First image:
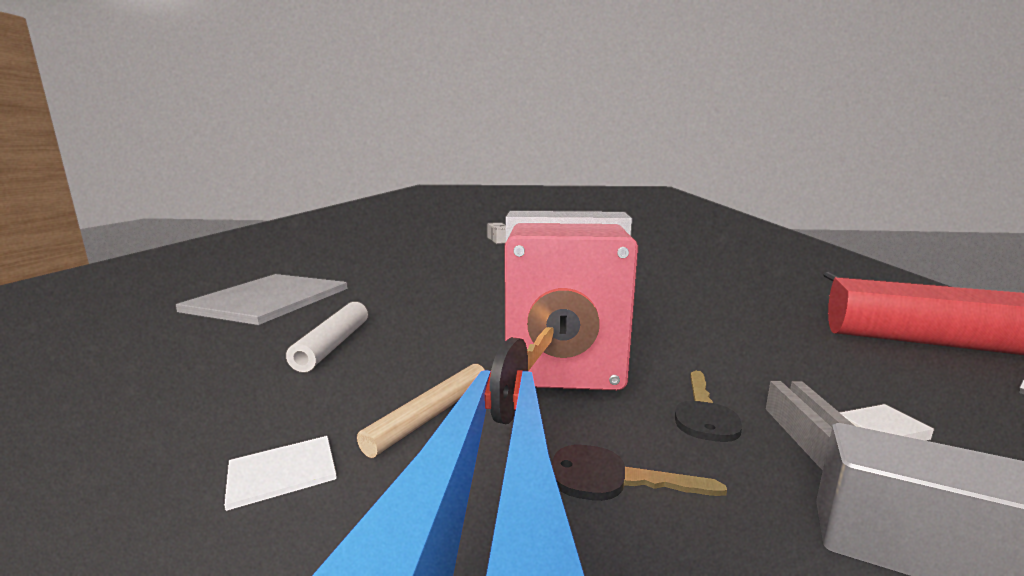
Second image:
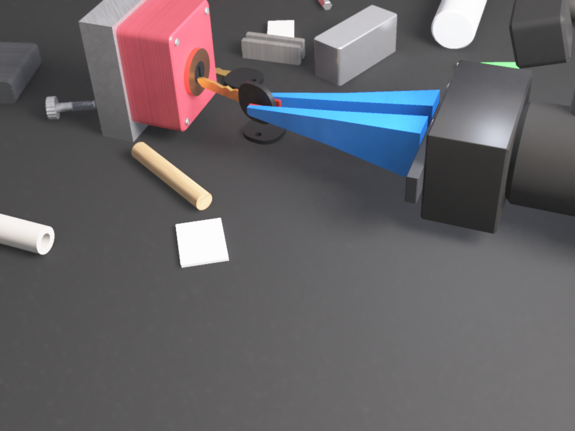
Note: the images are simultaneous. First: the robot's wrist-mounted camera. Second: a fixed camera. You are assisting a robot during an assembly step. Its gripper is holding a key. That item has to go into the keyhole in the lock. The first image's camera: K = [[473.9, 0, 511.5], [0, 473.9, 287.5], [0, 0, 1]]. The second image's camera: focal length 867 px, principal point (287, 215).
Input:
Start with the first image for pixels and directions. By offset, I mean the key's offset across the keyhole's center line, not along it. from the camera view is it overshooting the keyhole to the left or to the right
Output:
to the left
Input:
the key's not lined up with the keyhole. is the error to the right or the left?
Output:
to the left
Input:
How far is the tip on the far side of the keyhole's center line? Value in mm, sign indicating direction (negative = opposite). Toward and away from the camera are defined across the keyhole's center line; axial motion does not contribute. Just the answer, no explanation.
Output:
+1.5
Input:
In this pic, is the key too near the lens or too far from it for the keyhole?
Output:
Too far
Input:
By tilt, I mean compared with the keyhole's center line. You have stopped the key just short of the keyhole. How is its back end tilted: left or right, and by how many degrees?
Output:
Left, 16°
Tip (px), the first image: (550, 330)
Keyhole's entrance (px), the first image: (563, 324)
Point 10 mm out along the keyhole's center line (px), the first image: (563, 334)
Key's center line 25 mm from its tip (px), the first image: (529, 355)
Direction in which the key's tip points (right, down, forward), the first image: [0.36, -0.27, 0.89]
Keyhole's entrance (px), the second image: (199, 72)
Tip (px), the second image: (198, 79)
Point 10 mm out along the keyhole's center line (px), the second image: (215, 75)
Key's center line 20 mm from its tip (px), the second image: (224, 89)
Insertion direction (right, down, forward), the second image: [-0.93, -0.20, 0.30]
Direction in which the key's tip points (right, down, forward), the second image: [-0.79, -0.37, 0.48]
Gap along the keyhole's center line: 1.4 mm
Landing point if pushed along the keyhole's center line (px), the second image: (196, 79)
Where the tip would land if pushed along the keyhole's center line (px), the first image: (550, 328)
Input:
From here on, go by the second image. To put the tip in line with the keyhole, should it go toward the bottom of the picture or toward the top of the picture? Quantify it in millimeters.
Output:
4.1 mm up
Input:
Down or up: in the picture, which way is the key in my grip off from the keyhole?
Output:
down
